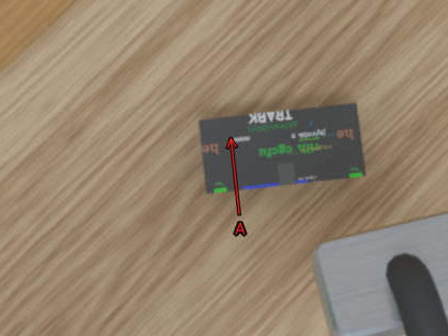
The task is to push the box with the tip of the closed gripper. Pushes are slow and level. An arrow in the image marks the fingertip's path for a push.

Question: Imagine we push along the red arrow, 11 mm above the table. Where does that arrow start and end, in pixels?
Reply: From (239, 214) to (230, 138)

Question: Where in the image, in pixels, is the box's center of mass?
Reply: (280, 149)

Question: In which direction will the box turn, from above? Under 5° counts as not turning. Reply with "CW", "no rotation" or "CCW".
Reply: CW
